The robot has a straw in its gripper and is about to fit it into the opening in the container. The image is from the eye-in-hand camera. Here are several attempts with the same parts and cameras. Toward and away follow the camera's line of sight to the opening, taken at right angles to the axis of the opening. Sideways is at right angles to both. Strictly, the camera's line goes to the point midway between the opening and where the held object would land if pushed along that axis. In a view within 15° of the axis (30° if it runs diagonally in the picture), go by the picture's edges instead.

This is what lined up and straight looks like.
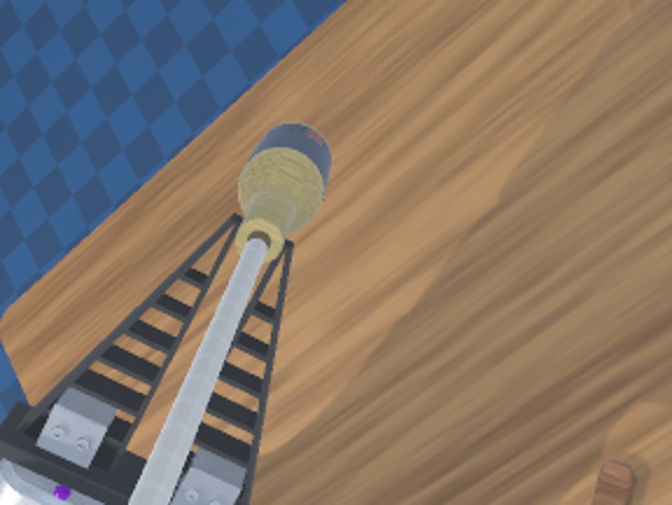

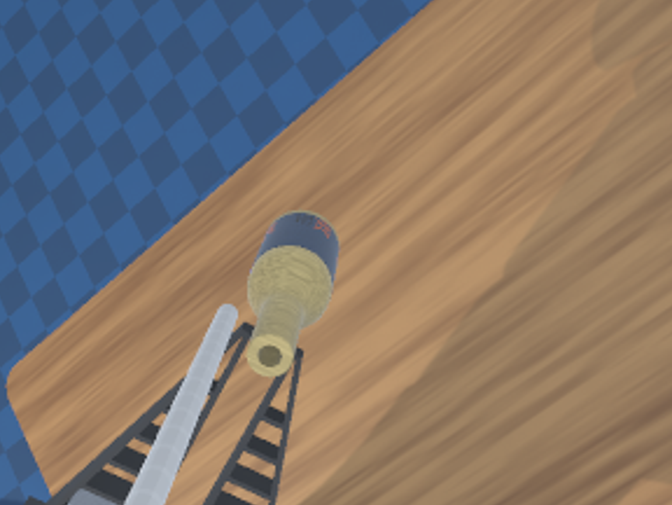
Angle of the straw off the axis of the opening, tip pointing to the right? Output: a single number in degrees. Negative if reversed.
0

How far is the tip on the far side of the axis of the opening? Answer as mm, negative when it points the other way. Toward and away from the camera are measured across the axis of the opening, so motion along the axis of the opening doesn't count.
-8.1

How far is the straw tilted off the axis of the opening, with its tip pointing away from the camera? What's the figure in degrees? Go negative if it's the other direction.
9

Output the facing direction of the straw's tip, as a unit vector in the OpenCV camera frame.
[-0.06, -0.16, 0.99]

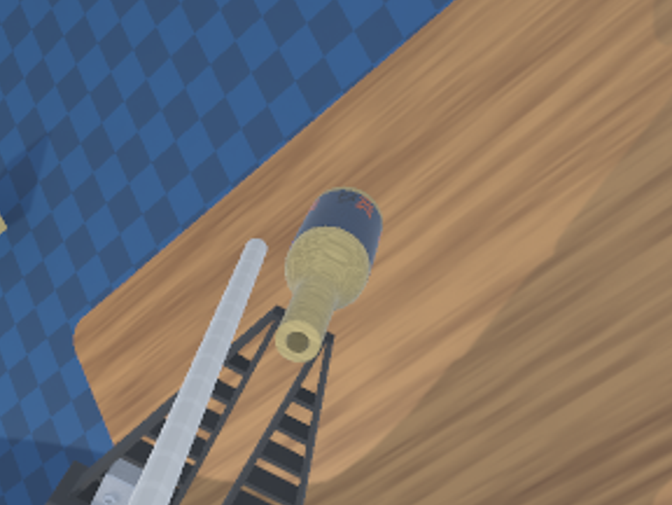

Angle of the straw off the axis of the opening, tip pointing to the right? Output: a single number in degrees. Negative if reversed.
-3

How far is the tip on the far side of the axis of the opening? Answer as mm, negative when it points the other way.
-20.5

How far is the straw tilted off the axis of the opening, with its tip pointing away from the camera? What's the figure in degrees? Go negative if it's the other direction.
5

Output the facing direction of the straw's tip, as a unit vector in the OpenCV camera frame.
[0.00, -0.29, 0.96]
